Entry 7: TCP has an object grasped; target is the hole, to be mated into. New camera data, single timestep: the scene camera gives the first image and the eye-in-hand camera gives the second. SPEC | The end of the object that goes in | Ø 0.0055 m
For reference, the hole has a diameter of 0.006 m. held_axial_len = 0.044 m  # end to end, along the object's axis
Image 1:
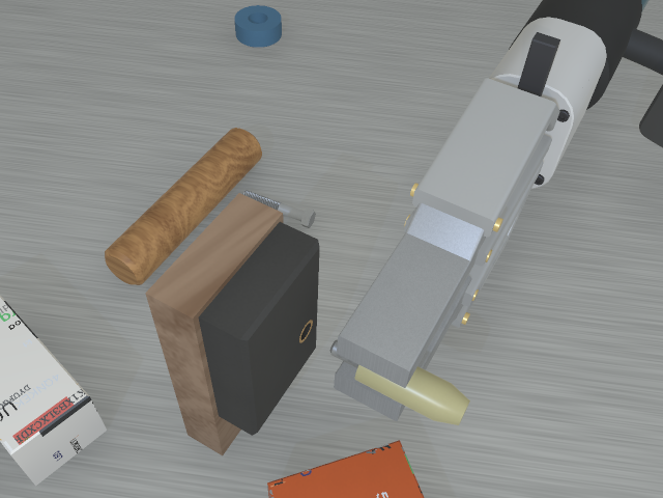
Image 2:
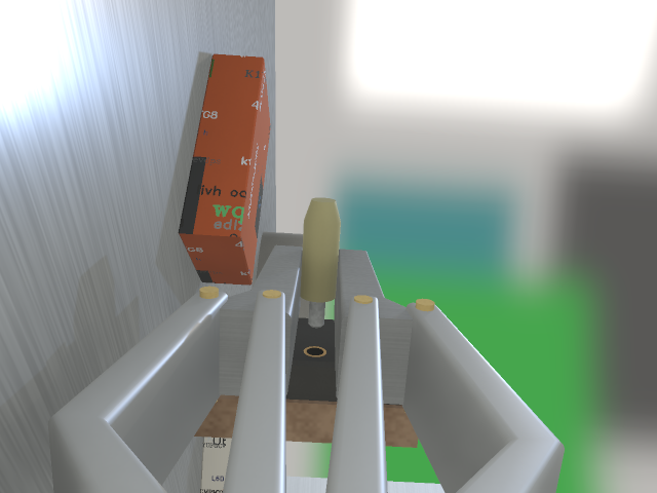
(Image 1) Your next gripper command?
It's lined up and straight, so slide it straight in.
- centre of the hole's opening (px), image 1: (305, 331)
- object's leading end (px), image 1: (333, 345)
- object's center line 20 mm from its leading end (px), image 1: (390, 375)
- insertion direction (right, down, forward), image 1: [-0.87, -0.40, 0.29]
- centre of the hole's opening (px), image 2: (315, 351)
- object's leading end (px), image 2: (316, 325)
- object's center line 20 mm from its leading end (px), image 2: (319, 270)
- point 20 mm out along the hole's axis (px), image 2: (318, 298)
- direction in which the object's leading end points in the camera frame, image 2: [-0.06, 0.96, 0.26]
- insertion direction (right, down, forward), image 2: [-0.06, 0.96, 0.26]
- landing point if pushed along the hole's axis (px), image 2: (314, 351)
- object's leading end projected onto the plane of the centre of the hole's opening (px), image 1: (305, 331)
